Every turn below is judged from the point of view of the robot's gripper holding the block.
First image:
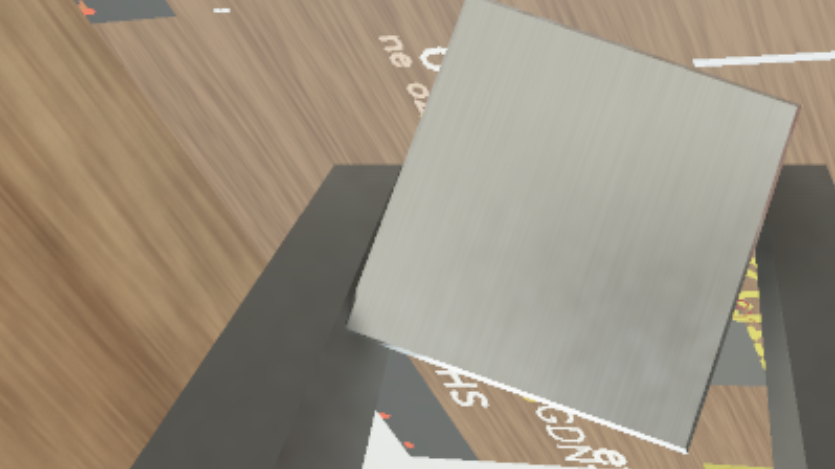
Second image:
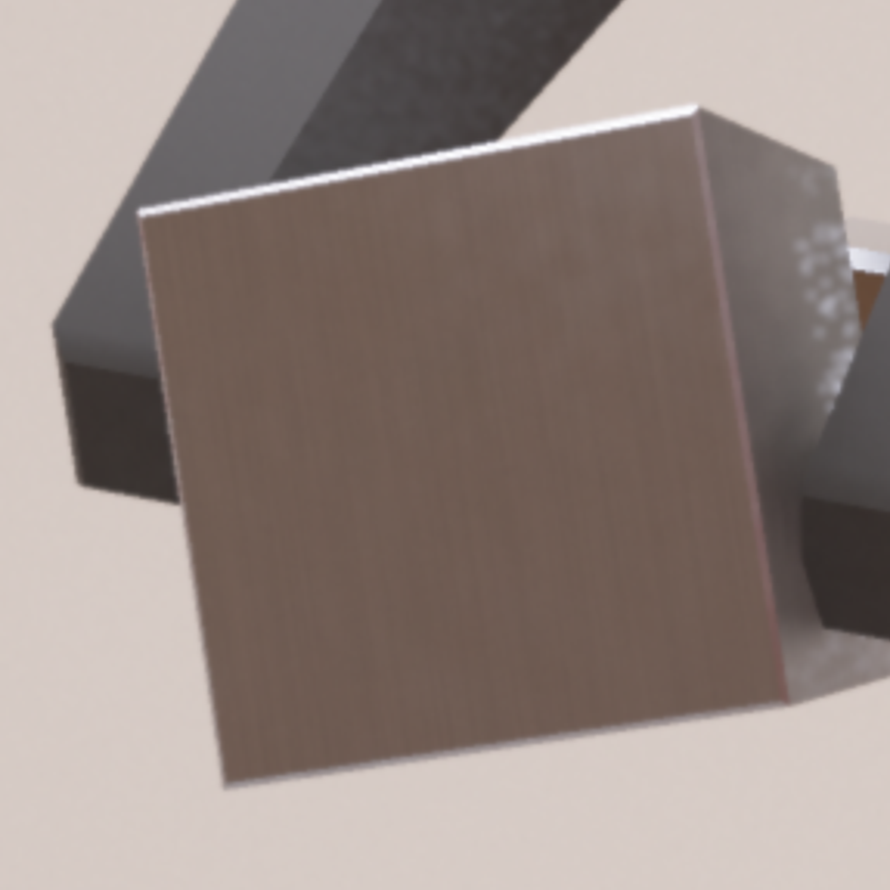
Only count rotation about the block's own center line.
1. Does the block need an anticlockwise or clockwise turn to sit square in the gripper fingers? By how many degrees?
anticlockwise, 19.0°

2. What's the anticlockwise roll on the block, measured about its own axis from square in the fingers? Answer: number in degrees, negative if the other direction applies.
-19.0
